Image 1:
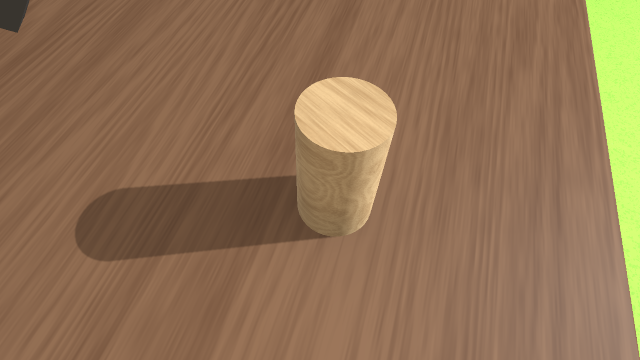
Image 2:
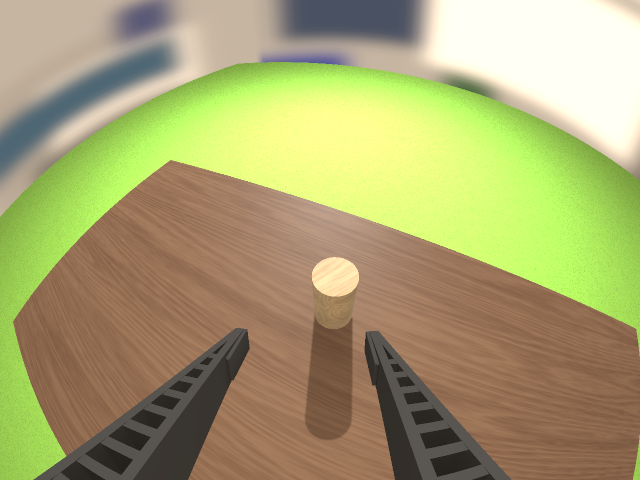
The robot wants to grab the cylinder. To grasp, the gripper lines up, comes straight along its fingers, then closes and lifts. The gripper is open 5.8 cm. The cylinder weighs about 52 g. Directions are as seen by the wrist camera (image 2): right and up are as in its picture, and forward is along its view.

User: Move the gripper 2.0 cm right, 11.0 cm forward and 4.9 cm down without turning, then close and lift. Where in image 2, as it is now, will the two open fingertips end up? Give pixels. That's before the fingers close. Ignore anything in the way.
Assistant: (303, 344) and (364, 344)

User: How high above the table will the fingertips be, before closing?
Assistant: 1.4 cm

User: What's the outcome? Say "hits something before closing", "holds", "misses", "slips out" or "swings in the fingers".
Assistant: misses

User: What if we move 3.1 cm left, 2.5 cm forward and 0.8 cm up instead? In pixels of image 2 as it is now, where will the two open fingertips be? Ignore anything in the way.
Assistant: (211, 308) and (305, 313)

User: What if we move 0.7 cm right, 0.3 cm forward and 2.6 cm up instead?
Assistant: (261, 288) and (379, 288)

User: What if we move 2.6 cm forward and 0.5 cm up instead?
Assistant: (259, 314) and (357, 315)

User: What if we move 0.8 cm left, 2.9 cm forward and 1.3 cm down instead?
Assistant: (249, 339) and (342, 343)
